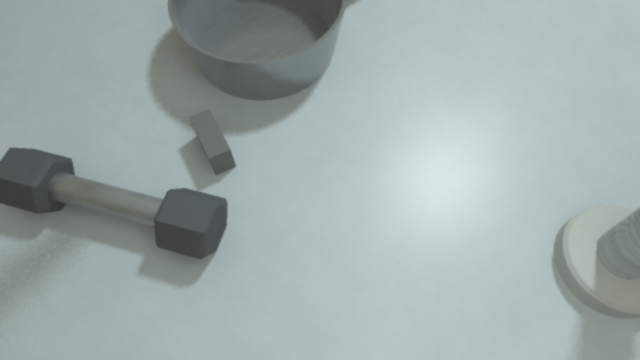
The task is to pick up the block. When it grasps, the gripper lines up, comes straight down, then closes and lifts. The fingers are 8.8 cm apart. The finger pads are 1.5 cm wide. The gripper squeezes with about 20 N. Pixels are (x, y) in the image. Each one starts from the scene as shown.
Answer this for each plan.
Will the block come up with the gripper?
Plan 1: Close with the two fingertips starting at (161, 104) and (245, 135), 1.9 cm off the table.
No
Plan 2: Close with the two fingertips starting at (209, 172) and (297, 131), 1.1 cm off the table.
No
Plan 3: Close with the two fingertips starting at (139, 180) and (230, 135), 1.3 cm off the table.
Yes
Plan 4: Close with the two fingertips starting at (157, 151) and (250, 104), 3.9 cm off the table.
No
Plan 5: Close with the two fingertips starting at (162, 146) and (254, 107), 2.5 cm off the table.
Yes
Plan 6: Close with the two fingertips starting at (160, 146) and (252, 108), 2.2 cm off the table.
Yes
